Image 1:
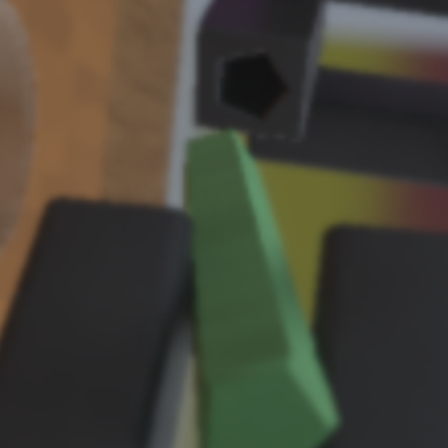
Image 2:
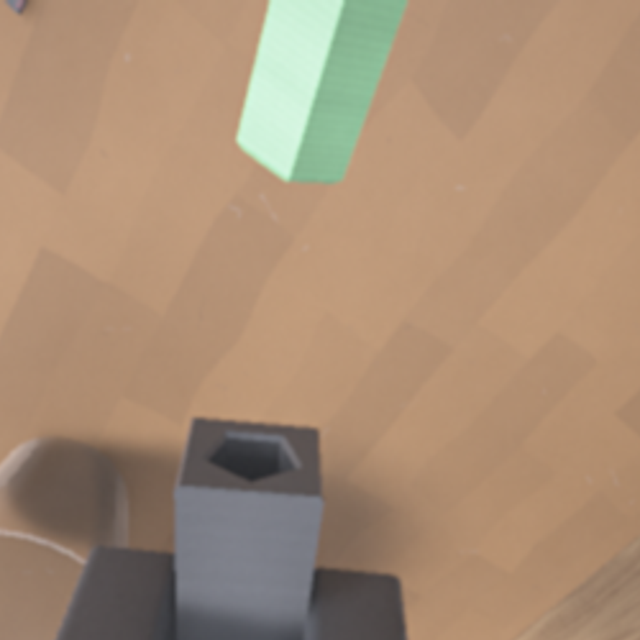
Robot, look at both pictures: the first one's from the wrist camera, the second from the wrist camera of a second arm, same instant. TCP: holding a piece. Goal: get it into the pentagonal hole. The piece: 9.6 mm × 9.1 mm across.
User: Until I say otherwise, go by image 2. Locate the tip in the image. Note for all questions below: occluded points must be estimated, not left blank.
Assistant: (289, 160)

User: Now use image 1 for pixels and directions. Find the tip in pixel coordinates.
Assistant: (216, 164)

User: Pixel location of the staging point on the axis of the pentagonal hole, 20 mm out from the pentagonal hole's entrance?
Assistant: (229, 143)

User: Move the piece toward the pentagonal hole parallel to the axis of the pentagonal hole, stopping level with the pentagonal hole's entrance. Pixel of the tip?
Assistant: (249, 76)

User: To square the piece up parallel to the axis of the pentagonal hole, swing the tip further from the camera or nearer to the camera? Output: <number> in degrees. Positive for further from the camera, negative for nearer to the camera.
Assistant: -15.8

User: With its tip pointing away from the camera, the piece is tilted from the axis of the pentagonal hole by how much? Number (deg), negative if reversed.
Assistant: +15.8

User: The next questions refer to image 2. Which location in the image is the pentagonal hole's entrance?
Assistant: (252, 454)

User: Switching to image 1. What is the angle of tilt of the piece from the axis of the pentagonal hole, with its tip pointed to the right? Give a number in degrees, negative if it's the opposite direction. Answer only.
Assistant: -7.1

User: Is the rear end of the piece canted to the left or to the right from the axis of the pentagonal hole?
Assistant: right

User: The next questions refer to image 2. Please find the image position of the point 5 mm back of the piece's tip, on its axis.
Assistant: (308, 96)

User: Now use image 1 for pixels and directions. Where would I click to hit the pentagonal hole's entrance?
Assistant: (249, 85)

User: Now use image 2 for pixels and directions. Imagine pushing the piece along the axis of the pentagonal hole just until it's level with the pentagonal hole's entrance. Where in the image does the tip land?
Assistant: (265, 454)

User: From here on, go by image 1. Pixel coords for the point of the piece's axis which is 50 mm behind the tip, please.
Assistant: (242, 308)

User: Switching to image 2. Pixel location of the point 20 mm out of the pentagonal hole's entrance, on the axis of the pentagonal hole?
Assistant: (265, 270)

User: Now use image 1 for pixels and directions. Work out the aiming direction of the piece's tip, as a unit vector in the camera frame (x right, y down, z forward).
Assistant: [-0.10, -0.34, 0.93]

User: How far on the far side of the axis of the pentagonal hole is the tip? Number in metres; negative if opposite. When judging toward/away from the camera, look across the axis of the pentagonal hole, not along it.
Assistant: -0.0014

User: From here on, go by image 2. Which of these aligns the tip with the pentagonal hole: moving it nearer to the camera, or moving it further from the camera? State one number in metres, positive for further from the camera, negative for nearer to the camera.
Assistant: -0.0002
